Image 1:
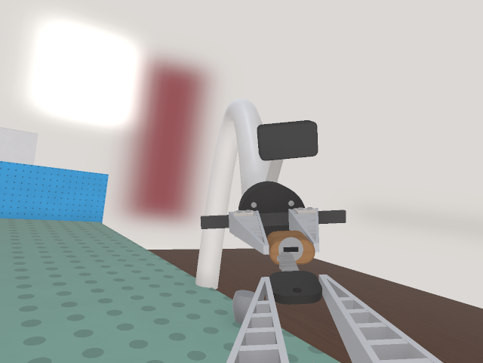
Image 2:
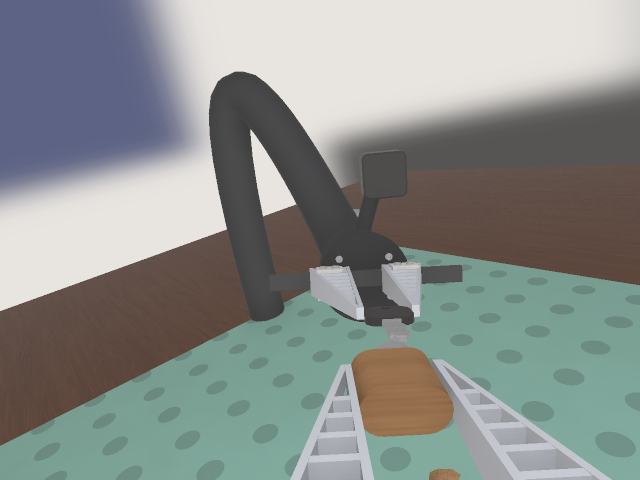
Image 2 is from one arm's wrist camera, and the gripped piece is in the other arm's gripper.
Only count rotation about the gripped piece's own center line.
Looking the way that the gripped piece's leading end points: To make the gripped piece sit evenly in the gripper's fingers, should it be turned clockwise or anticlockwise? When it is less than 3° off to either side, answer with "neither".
neither

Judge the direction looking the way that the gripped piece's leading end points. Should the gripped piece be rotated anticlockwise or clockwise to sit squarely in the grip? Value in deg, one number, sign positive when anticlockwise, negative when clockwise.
0
